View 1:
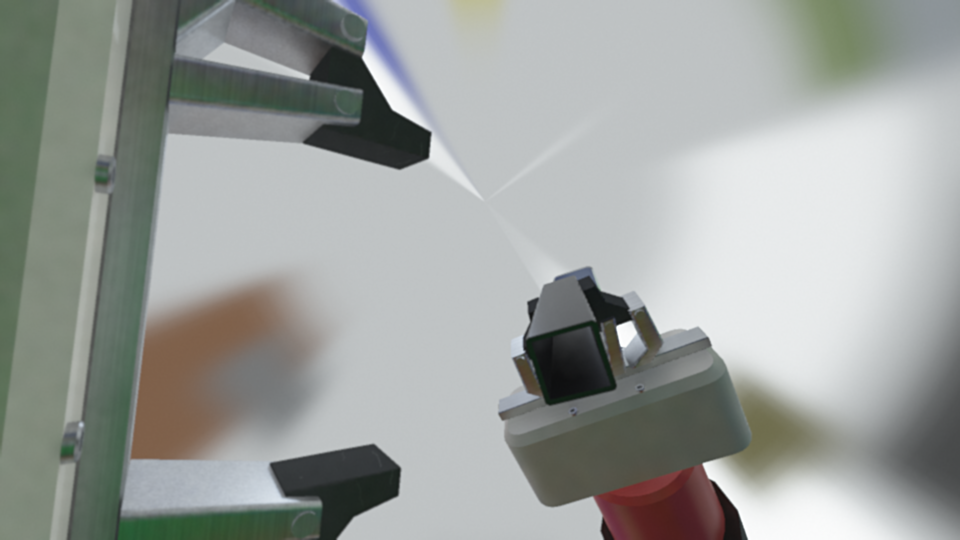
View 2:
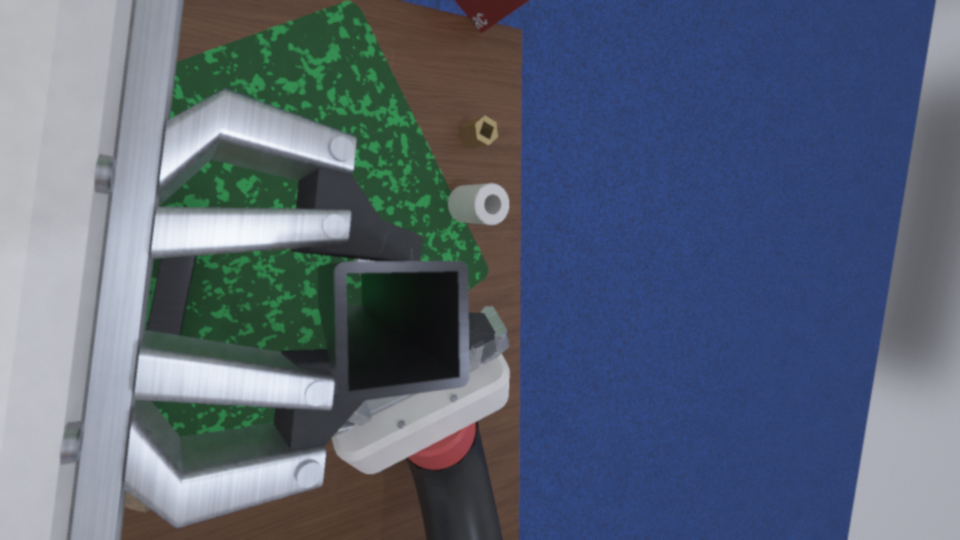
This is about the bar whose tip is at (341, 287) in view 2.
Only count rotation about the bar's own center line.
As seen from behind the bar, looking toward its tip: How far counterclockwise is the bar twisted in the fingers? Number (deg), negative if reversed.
+6

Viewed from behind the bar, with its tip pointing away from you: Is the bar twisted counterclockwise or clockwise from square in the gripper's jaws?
counterclockwise

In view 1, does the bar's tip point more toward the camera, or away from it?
toward

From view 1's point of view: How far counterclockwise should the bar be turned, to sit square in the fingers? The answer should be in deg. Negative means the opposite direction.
+6
